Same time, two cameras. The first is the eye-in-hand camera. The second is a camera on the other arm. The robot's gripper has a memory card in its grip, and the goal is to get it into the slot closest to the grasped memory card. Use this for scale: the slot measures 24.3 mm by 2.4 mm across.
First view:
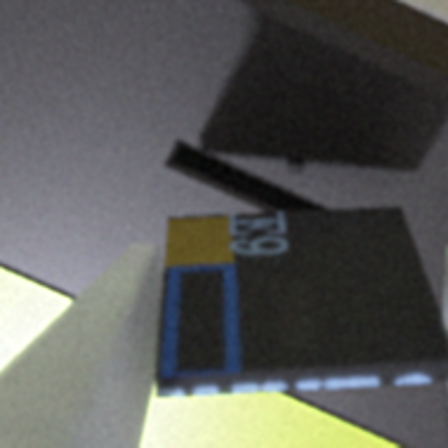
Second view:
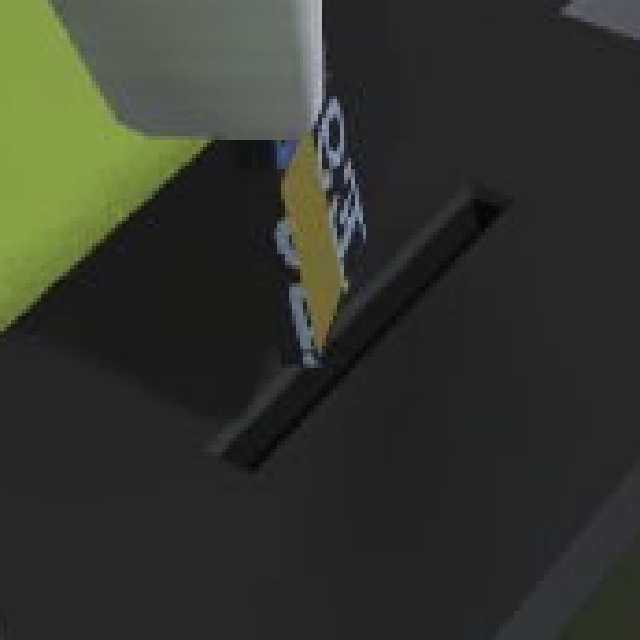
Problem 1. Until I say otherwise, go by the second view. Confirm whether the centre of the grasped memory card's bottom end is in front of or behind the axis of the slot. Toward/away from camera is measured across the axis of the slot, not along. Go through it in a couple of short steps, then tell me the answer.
The second view: leading end at (349, 234), slot at (366, 319)
The first view: leading end at (285, 220), slot at (278, 201)
Let g be the gap along the axis, d the offset away from the second view's camera, and s the offset to the right in the second view
s ≈ -0.1 mm
In the second view it looks 5.0 mm out along the axis: 0.72 g + 0.69 d = 5.0
In the first view it looks 1.0 mm across the axis (right is positive): 0.89 d + 0.45 s = 1.0
Solving: g = 5.8 mm, d = 1.2 mm
=> behind
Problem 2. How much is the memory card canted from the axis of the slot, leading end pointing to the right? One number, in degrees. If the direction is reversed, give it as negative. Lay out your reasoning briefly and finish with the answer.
Leading end at (349, 234)
10 mm back along its center line: (319, 90)
If it were straight, that would be at (325, 102)
The difference has a component of 4.3 px to the left
At about 18.18 px/mm, that's 4.3 / 18.18 = 0.2 mm
Its tail end leans asin(0.2 / 10) = 1° that way, so its leading end points to the right
=> +1
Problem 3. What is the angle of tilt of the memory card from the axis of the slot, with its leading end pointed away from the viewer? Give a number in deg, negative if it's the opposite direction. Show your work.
If it were straight, the memory card would be seen about 48° from end-on
It's seen about 55° from end-on
Its tail end leans 55 - 48 = 7° away from the viewer, so its leading end points toward the viewer
=> -7
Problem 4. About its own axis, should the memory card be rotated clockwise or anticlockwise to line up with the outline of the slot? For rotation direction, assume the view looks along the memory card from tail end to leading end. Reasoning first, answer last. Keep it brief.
Across its leading end, its midline runs from (331, 235) to (367, 234)
Matched to the slot, that would run from (335, 230) to (363, 239)
So it's rolled about 26° anticlockwise
=> clockwise
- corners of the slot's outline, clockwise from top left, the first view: (179, 144), (384, 238), (375, 256), (170, 163)
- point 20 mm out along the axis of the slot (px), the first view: (265, 295)
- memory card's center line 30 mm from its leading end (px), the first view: (306, 366)
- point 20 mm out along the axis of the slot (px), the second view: (319, 55)
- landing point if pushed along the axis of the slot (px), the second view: (362, 305)
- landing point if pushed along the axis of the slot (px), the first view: (288, 196)
